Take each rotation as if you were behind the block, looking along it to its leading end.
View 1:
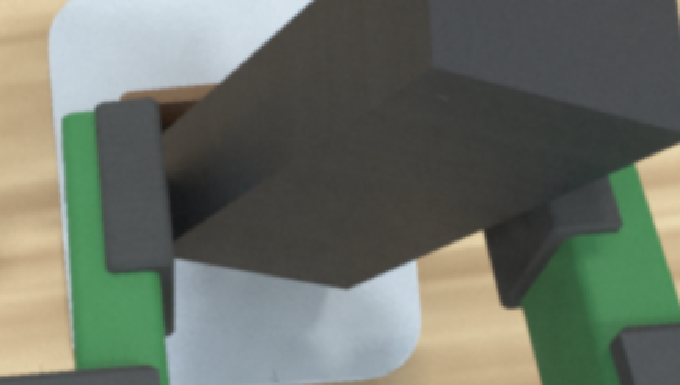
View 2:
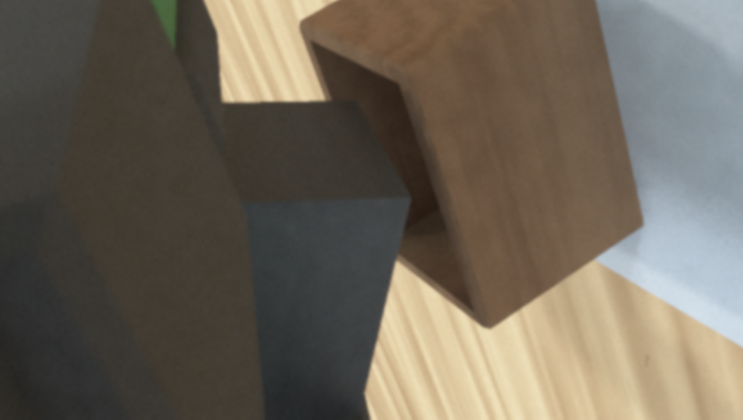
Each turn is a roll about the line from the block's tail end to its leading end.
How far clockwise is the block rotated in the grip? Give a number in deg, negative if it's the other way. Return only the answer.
+8
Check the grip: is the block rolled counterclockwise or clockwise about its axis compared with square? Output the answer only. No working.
clockwise
